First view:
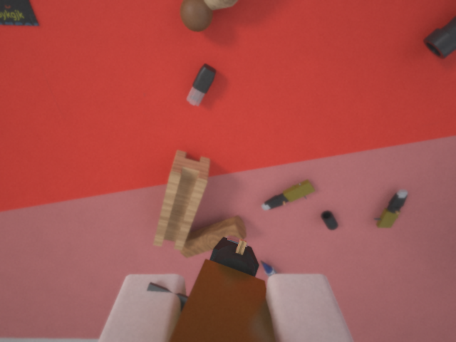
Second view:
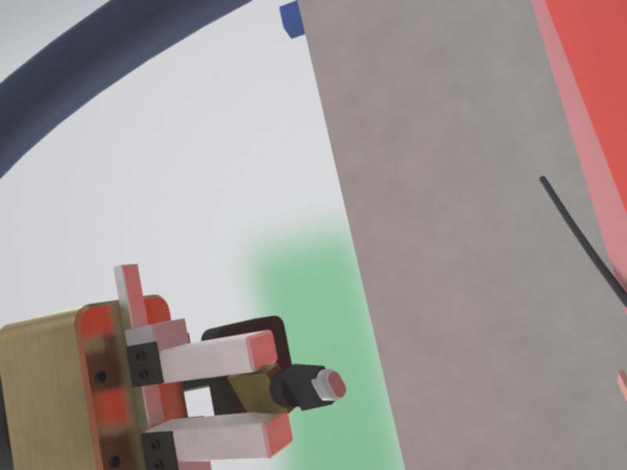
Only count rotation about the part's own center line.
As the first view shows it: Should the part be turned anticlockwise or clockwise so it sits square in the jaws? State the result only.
Anticlockwise

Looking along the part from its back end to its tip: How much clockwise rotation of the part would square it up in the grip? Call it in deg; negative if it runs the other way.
-19

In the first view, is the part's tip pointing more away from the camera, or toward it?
Away

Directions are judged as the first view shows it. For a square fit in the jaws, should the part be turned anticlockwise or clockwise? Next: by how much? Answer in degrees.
19° anticlockwise

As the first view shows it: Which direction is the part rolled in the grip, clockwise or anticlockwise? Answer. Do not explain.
Clockwise
